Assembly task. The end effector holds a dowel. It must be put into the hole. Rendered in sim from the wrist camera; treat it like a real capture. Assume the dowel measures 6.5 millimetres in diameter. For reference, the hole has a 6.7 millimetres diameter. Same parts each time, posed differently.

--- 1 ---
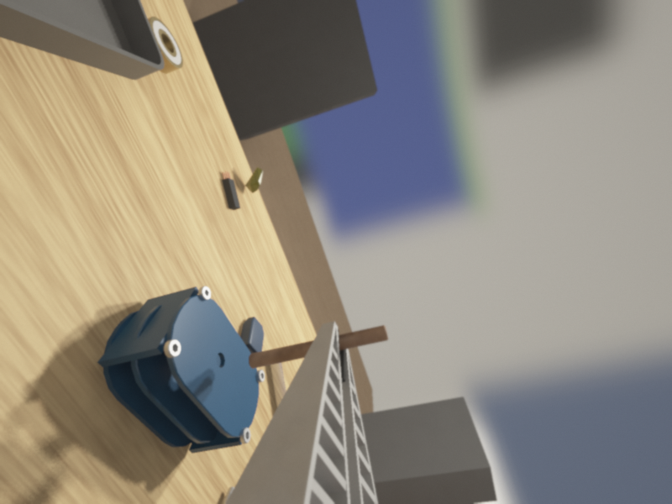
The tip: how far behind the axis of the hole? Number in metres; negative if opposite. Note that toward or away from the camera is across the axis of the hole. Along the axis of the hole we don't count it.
+0.0009
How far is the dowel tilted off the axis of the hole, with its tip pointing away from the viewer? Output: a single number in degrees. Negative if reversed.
-3
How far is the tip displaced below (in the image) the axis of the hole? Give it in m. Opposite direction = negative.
+0.0033
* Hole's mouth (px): (220, 360)
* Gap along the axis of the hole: 0.0142 m

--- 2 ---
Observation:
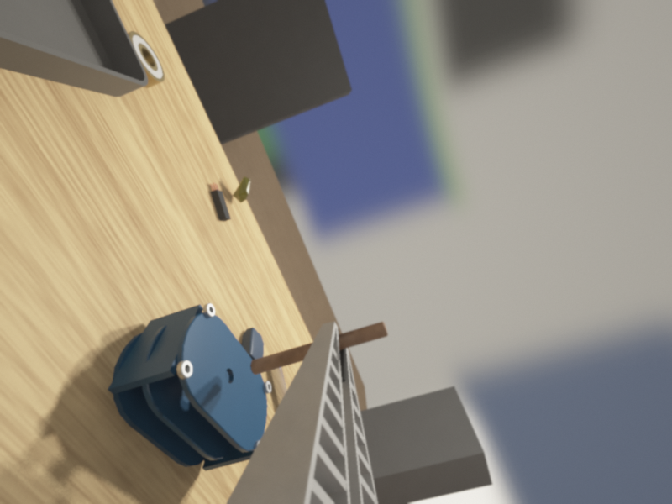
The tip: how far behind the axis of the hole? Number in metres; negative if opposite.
-0.0014
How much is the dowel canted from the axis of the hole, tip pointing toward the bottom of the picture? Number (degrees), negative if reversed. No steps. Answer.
0
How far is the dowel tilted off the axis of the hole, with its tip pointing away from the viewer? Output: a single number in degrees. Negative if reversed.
0
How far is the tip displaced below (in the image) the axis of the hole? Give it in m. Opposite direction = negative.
-0.0004
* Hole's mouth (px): (229, 375)
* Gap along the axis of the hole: 0.0126 m

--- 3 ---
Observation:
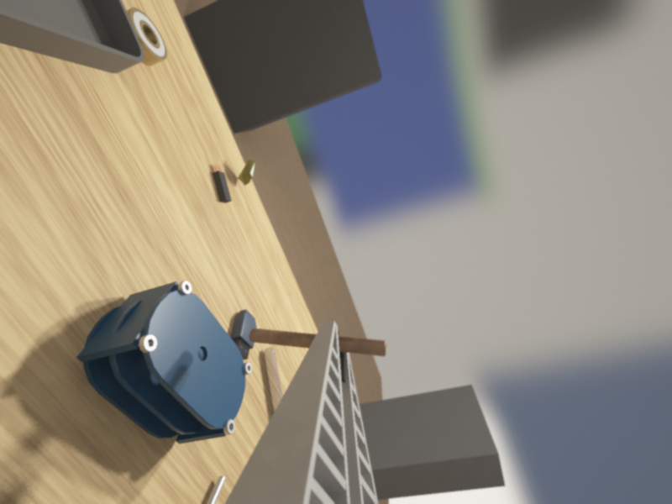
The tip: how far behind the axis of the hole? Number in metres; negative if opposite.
+0.0058
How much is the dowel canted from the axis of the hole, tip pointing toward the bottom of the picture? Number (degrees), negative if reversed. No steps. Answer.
-17
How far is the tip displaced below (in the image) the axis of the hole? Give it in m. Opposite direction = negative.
-0.0031
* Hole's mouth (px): (202, 353)
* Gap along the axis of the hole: 0.0226 m

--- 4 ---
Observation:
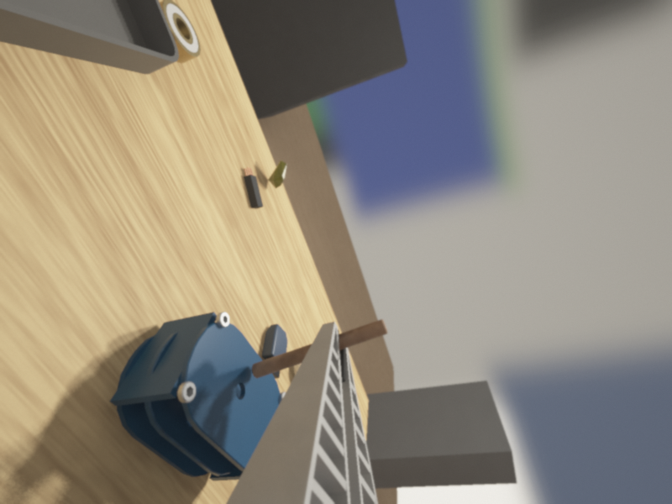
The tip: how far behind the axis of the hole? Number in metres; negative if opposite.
+0.0072
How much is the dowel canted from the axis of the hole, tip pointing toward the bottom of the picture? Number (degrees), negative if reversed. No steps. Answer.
+10
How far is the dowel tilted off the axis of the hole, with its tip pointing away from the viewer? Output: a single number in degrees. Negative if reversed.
-5
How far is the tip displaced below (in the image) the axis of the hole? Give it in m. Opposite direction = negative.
-0.0072
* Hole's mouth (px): (240, 391)
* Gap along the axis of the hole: 0.0026 m

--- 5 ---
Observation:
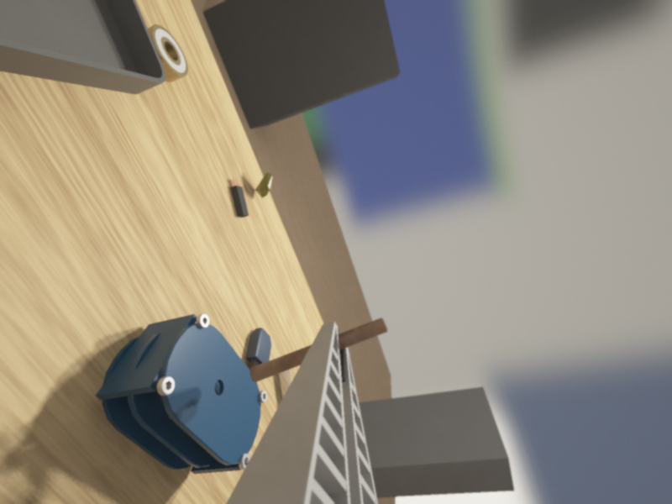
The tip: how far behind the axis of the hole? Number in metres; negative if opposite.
-0.0026
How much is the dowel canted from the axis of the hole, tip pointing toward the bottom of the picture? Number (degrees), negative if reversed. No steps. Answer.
+11
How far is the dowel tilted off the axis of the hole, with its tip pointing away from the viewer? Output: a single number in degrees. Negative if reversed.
-10
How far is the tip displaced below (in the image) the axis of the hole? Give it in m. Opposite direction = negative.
-0.0029
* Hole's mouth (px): (219, 387)
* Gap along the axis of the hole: 0.0190 m
